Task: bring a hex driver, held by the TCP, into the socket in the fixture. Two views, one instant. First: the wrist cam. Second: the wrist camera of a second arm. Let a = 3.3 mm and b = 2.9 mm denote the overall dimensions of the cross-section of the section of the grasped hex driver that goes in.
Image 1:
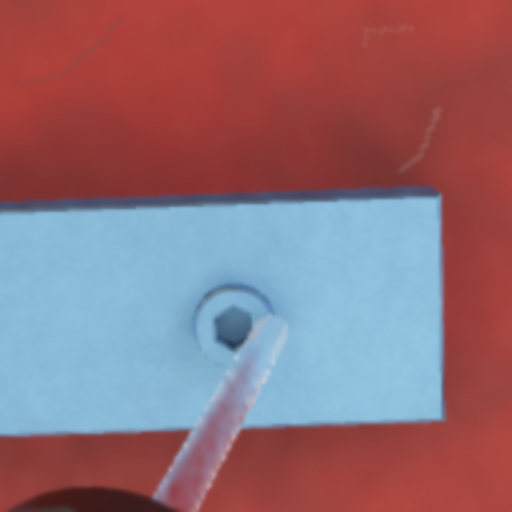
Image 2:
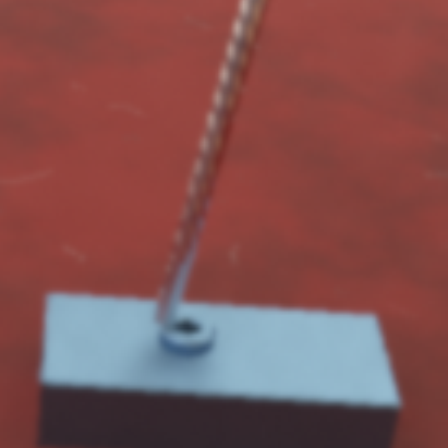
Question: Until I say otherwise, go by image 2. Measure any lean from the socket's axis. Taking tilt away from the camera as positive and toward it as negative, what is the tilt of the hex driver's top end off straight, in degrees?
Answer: +8°
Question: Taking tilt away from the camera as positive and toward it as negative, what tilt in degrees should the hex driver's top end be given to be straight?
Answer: -8°
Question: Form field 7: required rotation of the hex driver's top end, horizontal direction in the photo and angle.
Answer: Left, 9°
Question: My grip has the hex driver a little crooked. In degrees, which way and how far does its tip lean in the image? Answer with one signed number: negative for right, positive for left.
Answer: 9°
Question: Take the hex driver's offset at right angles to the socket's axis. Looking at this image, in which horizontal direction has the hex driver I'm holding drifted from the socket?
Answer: To the left.
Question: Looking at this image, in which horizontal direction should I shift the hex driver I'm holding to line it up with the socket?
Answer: To the right.
